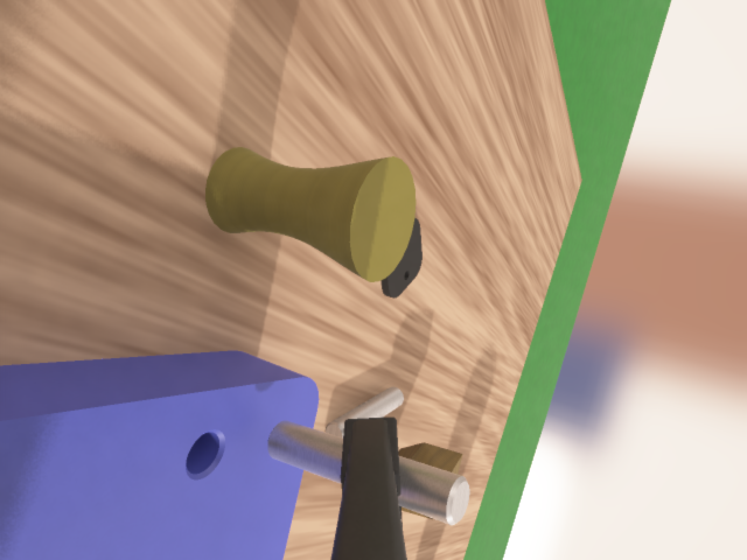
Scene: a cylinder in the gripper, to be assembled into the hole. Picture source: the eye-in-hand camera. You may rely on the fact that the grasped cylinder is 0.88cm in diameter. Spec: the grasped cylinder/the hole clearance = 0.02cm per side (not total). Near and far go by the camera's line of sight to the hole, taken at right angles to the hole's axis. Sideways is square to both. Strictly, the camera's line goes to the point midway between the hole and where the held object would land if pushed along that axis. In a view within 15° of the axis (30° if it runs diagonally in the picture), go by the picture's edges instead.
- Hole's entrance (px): (206, 454)
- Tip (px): (279, 439)
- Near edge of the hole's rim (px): (193, 449)
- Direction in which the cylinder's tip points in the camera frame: [-0.82, -0.09, 0.56]
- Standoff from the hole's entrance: 6.6 mm
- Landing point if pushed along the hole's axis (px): (257, 428)
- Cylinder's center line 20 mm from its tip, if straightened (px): (351, 473)
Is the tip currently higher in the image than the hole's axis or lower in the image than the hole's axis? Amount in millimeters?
Higher, 9.6 mm
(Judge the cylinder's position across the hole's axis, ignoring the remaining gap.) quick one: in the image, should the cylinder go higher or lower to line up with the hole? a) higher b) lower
b
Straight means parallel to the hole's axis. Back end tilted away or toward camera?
toward
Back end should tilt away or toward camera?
away
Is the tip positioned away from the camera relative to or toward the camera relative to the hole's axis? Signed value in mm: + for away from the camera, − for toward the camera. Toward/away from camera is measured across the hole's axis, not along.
12.4
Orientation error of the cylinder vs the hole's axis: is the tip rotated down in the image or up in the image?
Down
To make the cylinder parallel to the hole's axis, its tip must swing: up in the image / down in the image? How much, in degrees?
Up, 4.2°
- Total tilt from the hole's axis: 8.9°
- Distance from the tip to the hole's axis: 15.7 mm
